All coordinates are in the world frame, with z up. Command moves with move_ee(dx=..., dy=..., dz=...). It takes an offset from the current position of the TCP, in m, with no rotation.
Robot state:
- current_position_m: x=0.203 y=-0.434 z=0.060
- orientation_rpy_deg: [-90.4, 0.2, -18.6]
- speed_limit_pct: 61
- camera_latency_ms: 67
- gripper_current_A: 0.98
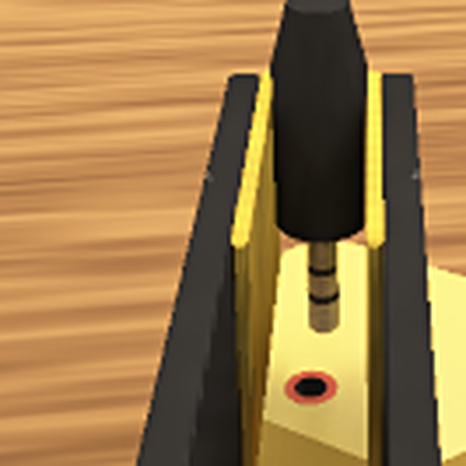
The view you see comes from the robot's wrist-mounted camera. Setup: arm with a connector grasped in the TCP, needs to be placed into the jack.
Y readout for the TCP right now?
-0.434
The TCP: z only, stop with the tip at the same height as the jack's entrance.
move_ee(dx=0.000, dy=0.000, dz=-0.007)
